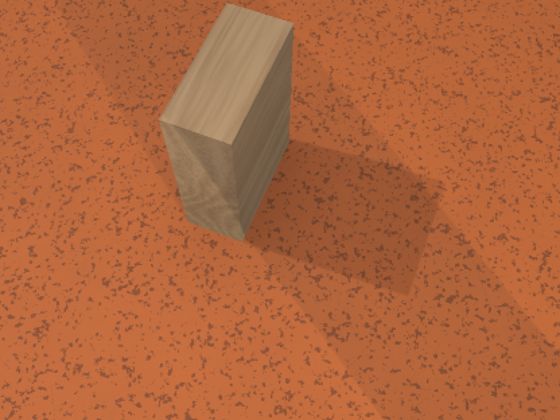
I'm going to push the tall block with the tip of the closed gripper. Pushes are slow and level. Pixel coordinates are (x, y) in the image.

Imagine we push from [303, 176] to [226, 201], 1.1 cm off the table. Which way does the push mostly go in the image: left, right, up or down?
left

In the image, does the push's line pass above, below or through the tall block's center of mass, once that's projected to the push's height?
Below it

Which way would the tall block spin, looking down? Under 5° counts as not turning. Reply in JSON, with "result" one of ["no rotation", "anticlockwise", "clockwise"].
{"result": "clockwise"}
